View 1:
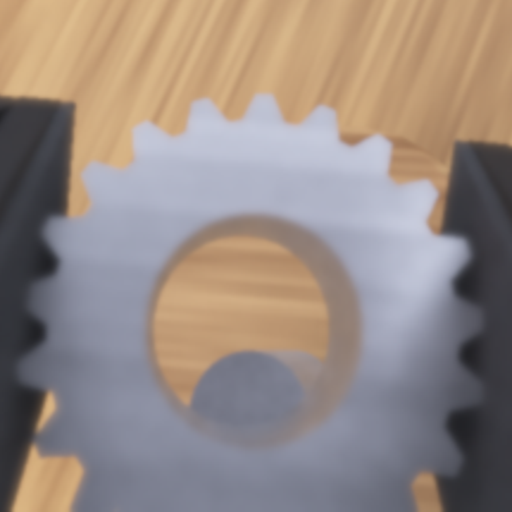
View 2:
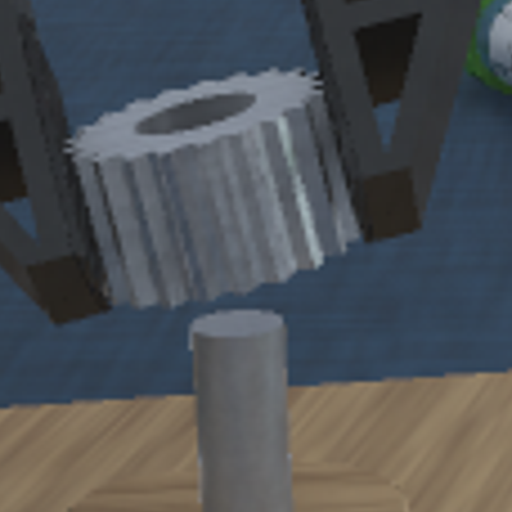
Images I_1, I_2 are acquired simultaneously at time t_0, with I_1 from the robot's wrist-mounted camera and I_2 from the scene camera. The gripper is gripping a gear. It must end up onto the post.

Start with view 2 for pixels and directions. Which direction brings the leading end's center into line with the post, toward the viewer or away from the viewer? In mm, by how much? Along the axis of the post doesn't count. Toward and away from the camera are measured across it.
5 mm away

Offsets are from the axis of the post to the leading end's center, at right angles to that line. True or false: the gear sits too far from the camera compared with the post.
False

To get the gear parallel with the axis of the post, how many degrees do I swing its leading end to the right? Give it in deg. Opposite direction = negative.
-11.3

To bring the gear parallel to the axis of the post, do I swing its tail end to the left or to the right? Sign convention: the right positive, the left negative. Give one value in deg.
11.3
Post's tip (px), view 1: (248, 417)
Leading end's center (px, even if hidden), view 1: (241, 327)
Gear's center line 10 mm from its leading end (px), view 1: (251, 326)
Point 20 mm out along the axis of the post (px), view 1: (189, 443)
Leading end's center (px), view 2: (233, 257)
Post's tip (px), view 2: (237, 323)
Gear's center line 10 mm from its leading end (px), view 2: (204, 147)
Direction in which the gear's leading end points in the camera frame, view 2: [0.23, 0.94, 0.24]
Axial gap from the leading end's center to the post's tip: 7 mm
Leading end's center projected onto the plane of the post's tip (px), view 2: (238, 341)
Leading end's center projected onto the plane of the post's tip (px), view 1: (257, 329)
